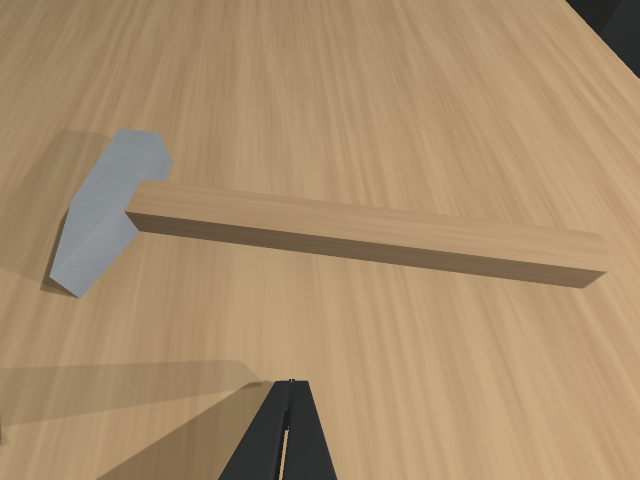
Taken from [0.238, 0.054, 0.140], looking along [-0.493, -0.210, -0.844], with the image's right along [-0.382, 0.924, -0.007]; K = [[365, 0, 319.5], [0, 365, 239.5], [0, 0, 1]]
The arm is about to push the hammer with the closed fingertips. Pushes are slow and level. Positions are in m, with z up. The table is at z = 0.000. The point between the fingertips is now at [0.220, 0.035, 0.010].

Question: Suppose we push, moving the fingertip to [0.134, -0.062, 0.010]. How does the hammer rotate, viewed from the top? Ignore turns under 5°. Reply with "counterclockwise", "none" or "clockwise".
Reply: counterclockwise

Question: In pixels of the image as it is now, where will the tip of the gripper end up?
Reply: [189, 145]

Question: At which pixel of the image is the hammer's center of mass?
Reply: [151, 199]

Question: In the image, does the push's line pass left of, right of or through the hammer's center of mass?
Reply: Right of it
